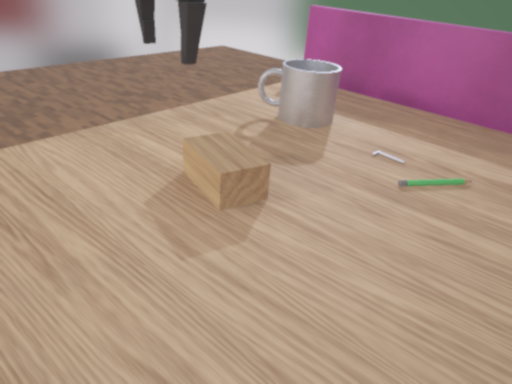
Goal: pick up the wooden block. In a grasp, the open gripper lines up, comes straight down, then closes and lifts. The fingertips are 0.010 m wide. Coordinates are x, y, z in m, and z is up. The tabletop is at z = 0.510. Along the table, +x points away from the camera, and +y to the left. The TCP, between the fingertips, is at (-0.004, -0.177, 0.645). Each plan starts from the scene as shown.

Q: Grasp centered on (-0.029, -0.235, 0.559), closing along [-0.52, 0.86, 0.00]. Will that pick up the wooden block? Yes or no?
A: No

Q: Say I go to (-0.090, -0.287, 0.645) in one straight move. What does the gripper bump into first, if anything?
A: Nothing

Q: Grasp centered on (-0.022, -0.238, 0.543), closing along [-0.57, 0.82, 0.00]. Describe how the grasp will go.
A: It's held firmly, and lifts cleanly.
